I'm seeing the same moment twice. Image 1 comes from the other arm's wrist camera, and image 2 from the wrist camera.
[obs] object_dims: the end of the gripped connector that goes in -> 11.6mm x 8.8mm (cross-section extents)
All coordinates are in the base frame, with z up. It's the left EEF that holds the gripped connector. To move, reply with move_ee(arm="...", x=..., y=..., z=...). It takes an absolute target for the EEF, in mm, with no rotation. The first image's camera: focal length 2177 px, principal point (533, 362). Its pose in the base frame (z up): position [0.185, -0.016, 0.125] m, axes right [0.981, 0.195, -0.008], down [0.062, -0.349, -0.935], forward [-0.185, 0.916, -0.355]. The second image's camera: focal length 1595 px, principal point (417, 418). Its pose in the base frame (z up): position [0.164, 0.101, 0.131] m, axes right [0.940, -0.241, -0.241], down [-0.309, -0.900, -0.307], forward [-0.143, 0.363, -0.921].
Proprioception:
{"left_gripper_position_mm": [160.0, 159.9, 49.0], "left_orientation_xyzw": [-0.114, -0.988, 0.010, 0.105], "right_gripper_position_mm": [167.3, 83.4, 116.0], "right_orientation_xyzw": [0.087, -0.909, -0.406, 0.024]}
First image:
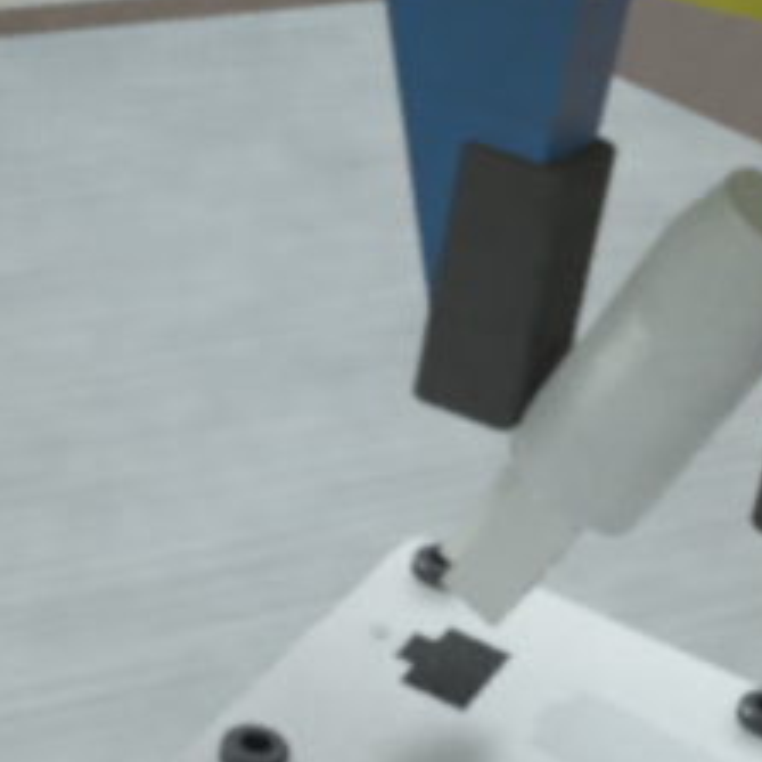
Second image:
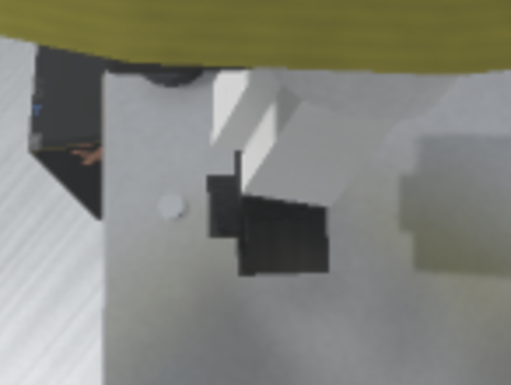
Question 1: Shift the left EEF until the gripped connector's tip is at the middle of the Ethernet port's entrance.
move_ee(arm="left", x=156.2, y=159.8, z=39.4)
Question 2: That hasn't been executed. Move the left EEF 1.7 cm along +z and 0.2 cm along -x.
move_ee(arm="left", x=158.0, y=159.9, z=66.0)
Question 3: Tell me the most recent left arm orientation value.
[-0.114, -0.988, 0.010, 0.105]
